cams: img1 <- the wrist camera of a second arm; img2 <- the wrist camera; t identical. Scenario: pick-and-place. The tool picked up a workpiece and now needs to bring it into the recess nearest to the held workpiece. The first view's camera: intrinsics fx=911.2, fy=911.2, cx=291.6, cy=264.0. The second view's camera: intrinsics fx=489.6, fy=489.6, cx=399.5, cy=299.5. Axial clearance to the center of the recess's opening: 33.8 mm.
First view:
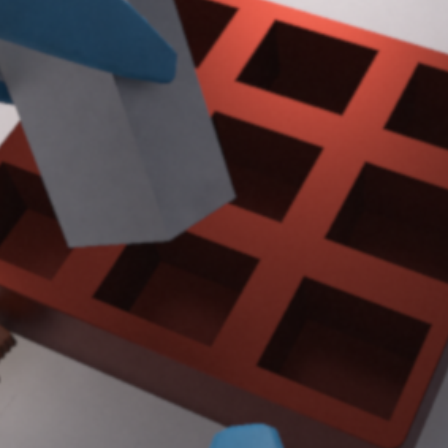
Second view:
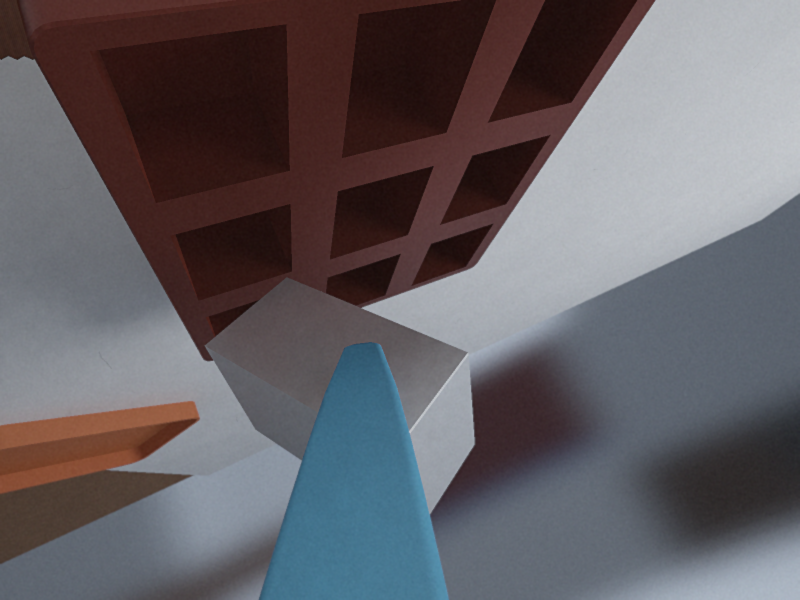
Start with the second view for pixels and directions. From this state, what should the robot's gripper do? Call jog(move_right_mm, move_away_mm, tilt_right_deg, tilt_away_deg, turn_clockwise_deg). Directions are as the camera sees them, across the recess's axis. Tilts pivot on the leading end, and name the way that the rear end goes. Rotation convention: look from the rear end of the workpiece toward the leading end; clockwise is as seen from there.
jog(2.6, 0.0, -29, 30, -1)
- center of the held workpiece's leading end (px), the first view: (152, 223)
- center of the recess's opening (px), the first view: (176, 278)
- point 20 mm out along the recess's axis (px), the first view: (165, 243)
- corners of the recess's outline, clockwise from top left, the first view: (145, 215), (261, 259), (211, 347), (91, 297)
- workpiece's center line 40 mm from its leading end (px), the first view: (102, 80)
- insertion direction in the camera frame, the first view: [0.05, 0.52, 0.85]
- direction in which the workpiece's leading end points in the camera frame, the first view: [0.27, 0.91, 0.32]
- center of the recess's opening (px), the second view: (240, 256)
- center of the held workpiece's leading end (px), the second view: (269, 355)
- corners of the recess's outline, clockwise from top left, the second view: (170, 235), (290, 203), (292, 271), (198, 300)
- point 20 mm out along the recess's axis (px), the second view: (262, 311)
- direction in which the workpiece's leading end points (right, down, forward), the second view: [-0.81, -0.31, 0.50]
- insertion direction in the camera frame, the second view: [-0.42, -0.85, 0.31]
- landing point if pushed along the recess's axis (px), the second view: (232, 259)
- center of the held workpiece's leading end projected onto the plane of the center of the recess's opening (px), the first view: (173, 285)
